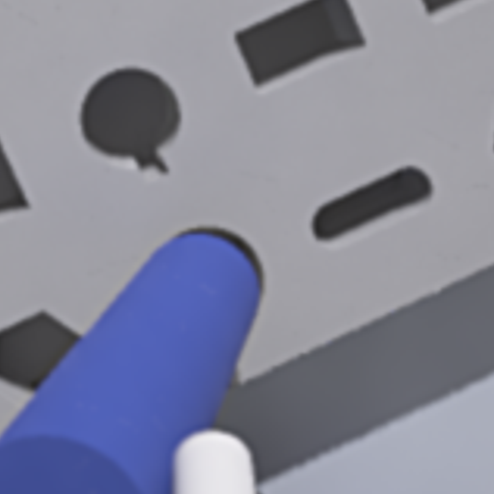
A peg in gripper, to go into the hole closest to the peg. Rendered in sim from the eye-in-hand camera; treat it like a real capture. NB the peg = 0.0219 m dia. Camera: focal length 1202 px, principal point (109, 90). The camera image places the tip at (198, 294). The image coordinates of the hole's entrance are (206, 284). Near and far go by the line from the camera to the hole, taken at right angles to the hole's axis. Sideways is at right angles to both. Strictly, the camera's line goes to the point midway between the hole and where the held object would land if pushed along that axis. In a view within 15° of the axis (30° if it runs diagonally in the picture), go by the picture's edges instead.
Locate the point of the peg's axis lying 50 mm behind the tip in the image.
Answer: (140, 391)

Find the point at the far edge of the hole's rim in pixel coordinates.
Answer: (236, 333)

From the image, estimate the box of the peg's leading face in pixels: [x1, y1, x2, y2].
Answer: [138, 234, 259, 354]

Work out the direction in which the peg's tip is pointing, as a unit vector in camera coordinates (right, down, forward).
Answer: [0.23, -0.10, 0.97]

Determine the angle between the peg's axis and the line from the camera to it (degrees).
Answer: 18.0°

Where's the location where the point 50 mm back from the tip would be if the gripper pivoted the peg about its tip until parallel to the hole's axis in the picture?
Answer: (254, 388)

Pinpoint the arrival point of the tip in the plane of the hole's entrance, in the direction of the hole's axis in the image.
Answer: (190, 280)

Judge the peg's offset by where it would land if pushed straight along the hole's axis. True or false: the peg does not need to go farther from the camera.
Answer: False

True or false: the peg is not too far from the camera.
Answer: True

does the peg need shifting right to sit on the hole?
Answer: yes

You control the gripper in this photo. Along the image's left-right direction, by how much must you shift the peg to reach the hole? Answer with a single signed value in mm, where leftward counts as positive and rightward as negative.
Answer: -2 mm

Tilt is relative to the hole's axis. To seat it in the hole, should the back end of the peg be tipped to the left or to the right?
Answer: right
